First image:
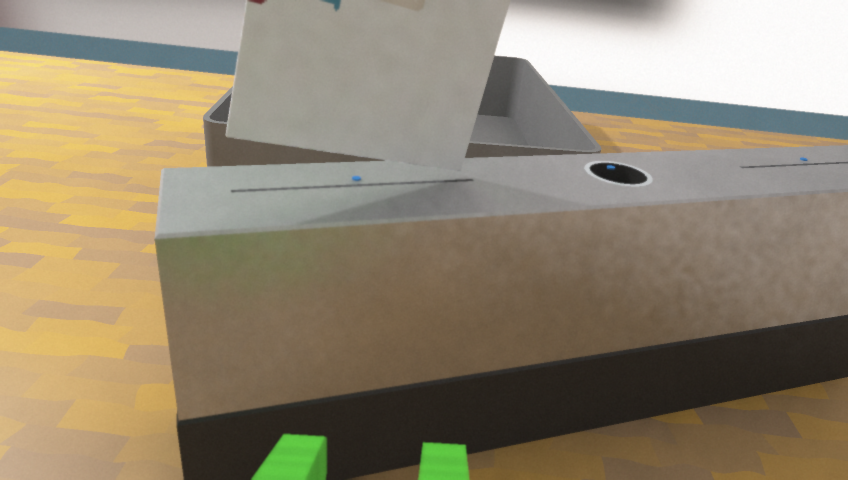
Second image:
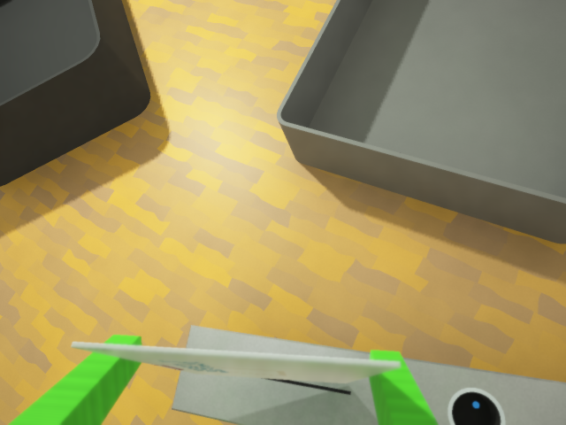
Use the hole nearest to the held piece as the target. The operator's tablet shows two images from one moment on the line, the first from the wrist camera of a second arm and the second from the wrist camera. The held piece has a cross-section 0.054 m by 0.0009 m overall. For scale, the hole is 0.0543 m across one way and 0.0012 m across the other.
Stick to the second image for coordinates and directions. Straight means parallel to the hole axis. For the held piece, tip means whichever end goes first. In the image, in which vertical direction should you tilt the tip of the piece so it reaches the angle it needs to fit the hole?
Up
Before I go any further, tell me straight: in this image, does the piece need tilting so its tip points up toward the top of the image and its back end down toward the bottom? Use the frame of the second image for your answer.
Yes
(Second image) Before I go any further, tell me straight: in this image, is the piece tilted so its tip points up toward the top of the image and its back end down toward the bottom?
No
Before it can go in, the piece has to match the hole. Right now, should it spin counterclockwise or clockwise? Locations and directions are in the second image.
clockwise
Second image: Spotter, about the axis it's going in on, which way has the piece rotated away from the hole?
Counterclockwise
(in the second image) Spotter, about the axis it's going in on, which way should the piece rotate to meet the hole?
Clockwise
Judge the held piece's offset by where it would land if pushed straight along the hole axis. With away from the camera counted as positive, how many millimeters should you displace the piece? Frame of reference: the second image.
-1.2 mm
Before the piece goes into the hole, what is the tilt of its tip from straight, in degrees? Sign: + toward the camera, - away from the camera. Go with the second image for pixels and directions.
-12.3°
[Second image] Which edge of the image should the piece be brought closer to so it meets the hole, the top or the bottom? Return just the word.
bottom
